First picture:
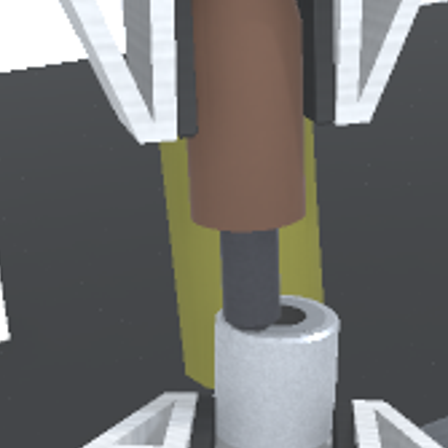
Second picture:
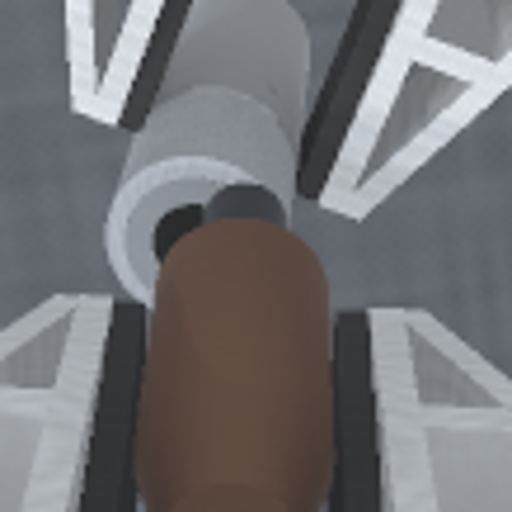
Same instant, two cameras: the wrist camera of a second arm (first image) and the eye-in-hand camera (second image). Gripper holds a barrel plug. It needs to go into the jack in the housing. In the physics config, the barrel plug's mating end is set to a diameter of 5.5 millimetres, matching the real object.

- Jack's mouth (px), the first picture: (277, 315)
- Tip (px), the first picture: (252, 323)
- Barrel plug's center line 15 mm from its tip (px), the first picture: (246, 172)
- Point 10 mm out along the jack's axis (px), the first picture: (281, 219)
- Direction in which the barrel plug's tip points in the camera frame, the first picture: [0.02, 0.96, 0.28]
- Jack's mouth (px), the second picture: (194, 243)
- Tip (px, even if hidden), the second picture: (245, 214)
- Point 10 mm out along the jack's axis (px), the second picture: (178, 314)
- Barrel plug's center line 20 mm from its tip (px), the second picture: (238, 374)
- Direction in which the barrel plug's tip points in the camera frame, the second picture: [0.00, -0.33, 0.94]
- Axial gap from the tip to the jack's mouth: 0.5 mm
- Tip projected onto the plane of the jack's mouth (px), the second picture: (246, 211)
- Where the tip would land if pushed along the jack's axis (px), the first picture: (252, 328)
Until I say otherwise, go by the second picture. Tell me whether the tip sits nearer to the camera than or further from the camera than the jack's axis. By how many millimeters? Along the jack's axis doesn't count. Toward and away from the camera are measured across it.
3.1 mm nearer
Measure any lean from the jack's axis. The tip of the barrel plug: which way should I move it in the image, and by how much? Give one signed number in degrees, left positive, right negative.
-3°
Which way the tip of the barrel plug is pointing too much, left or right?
It points too much to the left.
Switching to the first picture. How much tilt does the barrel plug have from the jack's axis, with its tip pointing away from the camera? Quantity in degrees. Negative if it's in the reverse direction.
0
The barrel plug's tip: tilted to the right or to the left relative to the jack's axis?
Right
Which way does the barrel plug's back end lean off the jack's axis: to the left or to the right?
Left
